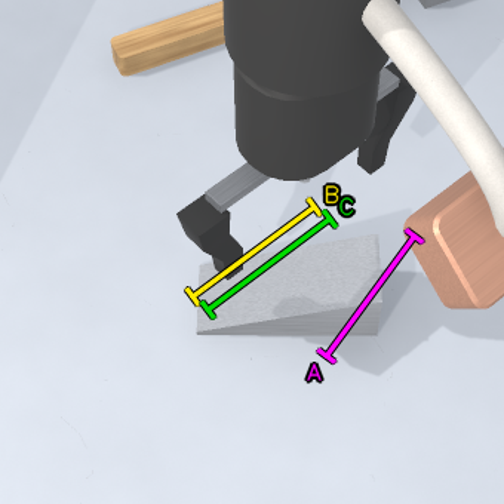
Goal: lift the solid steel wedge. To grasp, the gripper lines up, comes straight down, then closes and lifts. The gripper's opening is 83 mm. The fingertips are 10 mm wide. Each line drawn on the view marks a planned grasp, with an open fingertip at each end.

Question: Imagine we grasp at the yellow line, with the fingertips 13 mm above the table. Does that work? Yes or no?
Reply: No
